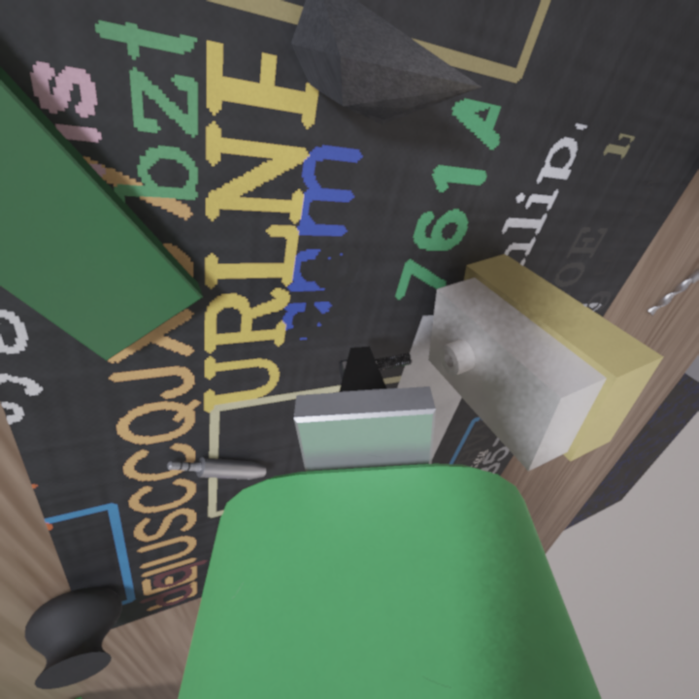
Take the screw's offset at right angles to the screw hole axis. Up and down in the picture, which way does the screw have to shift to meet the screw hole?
Down
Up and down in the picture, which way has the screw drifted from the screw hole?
Up
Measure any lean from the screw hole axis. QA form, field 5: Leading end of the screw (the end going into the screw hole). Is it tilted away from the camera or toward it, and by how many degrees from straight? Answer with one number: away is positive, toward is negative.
-4°
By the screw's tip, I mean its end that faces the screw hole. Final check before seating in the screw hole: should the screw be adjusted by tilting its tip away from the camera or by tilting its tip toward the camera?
It should be adjusted by tilting its tip 4° away from the camera.
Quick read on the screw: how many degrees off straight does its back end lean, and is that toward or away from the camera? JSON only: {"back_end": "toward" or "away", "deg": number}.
{"back_end": "away", "deg": 4}
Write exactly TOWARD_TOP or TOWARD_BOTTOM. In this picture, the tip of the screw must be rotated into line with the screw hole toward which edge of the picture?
TOWARD_TOP
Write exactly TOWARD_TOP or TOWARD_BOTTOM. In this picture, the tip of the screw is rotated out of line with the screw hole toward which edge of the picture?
TOWARD_BOTTOM
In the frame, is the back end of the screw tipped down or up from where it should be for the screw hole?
up
